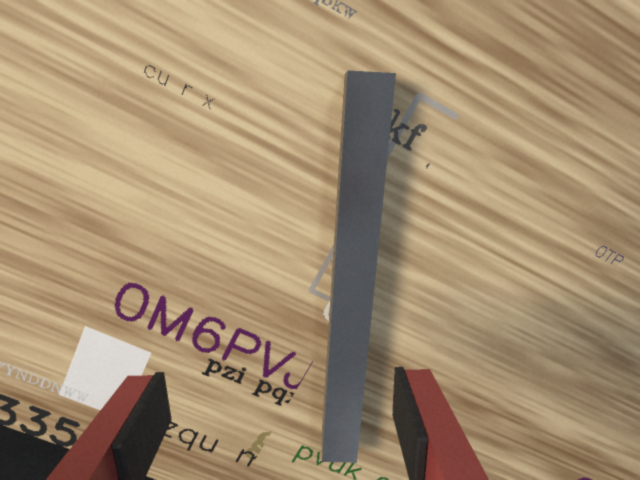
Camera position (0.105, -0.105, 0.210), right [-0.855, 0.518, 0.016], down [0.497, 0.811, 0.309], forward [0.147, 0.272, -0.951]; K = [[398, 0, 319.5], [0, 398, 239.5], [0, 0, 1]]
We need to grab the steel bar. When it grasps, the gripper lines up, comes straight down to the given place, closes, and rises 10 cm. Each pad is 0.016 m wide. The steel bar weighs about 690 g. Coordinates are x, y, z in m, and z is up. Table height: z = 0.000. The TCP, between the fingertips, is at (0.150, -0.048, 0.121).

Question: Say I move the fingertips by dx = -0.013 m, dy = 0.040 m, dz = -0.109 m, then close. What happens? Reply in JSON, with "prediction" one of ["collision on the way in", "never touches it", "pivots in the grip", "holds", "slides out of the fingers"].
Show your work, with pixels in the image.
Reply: Open fingertips: (300, 302) and (409, 300)
Their height above the table: 0.012 m
Way in: clear.
The fingers overlap it by 0.006 m from their tips.
Width at the pads: 0.022 m
Once gripped, the pads press on it head-on.
Weight: about 690 g
Center of mass: (351, 291), 0.004 m horizontally from the middle of where it's gripped
The pads can hold that.
Answer: {"prediction": "holds"}
